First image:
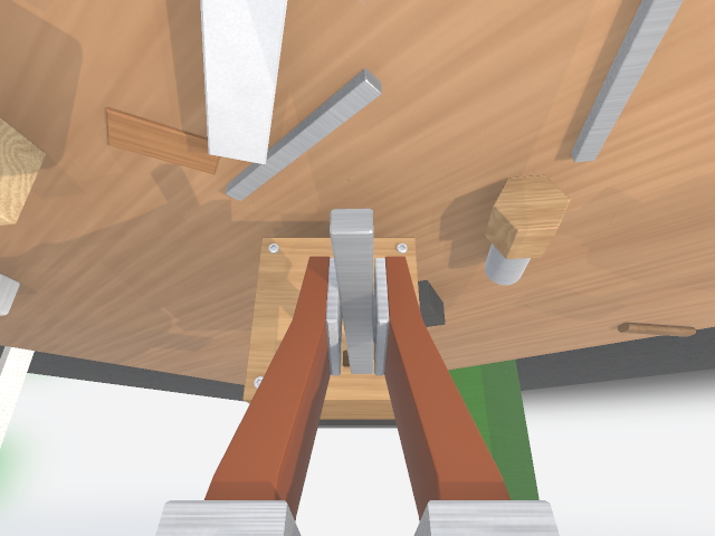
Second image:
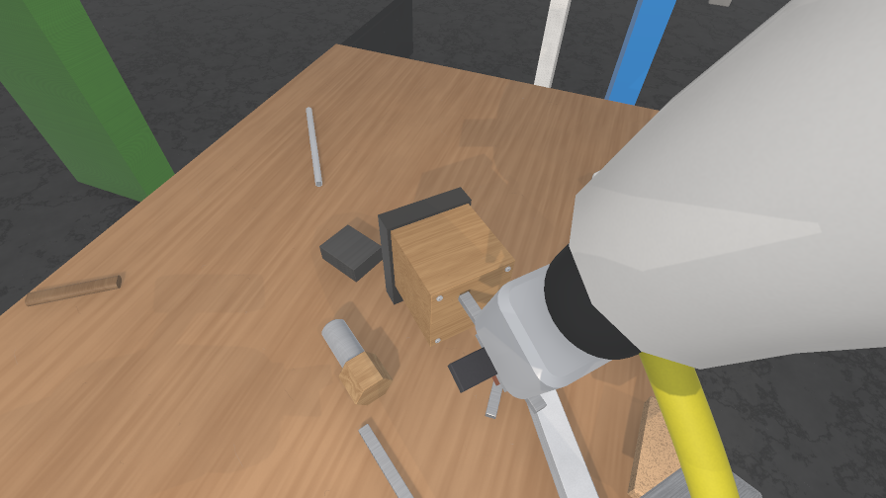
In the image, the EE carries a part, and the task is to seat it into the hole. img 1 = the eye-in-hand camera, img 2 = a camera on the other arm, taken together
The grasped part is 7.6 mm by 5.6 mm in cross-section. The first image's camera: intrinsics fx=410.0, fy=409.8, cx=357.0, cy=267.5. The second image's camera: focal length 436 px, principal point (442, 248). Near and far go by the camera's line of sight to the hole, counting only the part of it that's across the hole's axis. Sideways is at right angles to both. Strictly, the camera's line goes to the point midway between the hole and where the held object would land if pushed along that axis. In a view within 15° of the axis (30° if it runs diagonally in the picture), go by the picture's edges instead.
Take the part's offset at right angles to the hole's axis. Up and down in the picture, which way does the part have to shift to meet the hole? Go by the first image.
Up

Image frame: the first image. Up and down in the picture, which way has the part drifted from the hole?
Down

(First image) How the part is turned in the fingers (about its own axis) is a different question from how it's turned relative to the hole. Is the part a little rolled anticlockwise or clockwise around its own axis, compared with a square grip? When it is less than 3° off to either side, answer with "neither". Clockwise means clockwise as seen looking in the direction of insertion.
neither

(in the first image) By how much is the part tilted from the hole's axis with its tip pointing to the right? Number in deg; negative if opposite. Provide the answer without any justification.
2

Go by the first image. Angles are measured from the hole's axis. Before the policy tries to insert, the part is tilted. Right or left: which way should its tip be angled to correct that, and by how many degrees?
Left, 2 degrees

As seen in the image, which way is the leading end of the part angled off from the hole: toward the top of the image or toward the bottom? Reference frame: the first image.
bottom

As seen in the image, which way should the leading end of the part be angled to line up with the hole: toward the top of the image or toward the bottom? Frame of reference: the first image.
top

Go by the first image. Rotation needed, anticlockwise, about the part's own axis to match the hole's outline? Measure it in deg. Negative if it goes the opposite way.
0
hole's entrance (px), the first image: (353, 358)
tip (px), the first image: (361, 366)
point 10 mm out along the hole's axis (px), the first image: (353, 351)
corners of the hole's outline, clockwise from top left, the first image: (342, 350), (365, 350), (365, 366), (342, 366)
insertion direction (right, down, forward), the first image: [0.00, 0.44, 0.90]
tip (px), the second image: (463, 295)
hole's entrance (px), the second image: (464, 294)
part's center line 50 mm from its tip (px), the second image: (507, 360)
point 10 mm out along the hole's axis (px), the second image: (472, 305)
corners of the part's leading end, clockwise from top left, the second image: (458, 295), (468, 290), (467, 295), (457, 300)
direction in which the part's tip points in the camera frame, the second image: [-0.50, -0.72, 0.49]
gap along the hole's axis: 2 mm
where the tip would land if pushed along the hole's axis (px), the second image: (461, 292)
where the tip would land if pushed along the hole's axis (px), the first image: (361, 367)

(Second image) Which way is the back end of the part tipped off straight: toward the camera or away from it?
The back end is tipped away from the camera.

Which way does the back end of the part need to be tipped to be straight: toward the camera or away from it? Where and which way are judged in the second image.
The back end needs to be tipped toward the camera.
